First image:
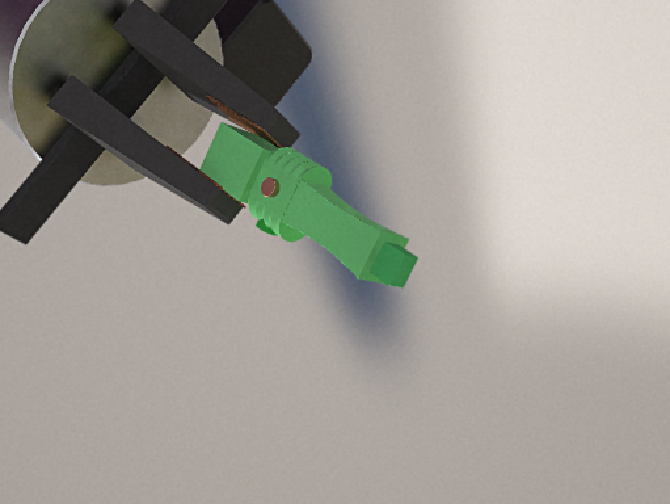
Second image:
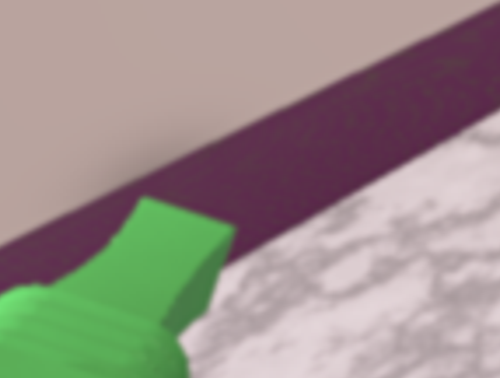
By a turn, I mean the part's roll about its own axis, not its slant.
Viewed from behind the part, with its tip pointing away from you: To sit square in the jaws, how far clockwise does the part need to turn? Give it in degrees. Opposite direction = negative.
-18
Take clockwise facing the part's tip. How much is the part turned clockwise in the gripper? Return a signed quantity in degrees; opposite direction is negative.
-18
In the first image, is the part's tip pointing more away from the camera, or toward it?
toward
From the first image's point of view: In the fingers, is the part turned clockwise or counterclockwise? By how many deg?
counterclockwise, 18°
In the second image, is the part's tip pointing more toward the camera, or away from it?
away
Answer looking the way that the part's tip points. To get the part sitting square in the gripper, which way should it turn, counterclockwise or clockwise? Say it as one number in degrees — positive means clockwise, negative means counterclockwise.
-18
